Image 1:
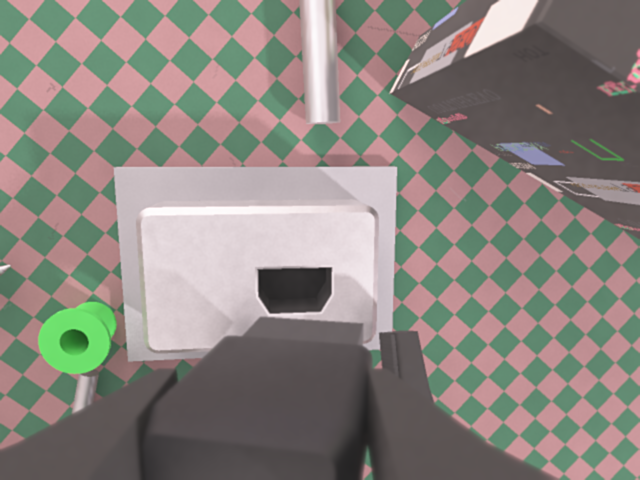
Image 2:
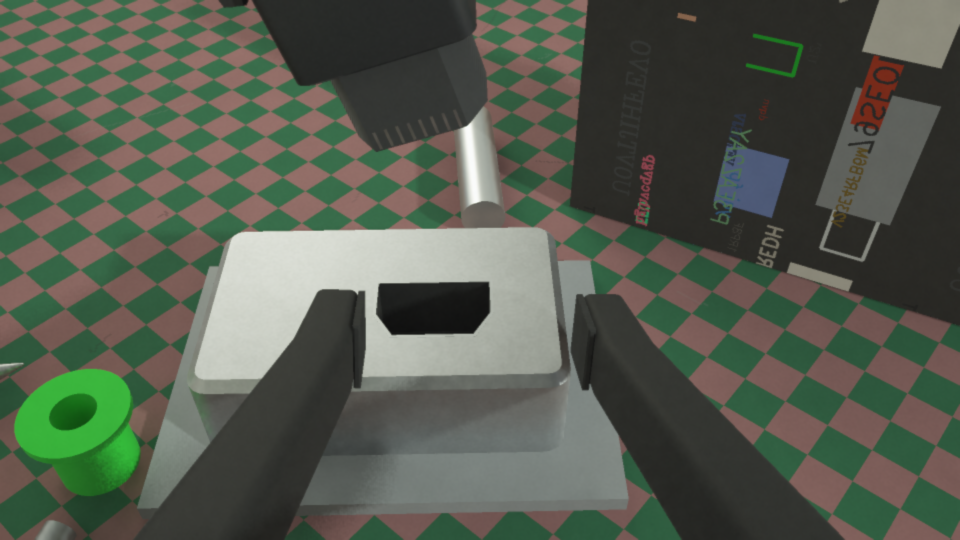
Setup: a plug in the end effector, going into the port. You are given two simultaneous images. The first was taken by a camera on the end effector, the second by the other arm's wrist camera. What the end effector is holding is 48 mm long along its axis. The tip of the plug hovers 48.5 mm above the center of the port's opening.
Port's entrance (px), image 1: [295, 290]
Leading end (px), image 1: [311, 349]
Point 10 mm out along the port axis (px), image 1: [297, 299]
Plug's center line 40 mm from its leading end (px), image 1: [255, 459]
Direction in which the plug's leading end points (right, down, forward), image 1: [0.19, -0.18, 0.97]
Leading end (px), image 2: [423, 115]
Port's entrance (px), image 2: [433, 307]
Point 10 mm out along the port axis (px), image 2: [431, 274]
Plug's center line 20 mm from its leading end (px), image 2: [379, 14]
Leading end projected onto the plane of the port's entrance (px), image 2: [434, 307]
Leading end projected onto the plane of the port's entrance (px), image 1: [296, 290]
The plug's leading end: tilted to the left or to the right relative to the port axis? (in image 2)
Right
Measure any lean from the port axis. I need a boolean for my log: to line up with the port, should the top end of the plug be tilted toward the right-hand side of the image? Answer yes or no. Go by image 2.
yes
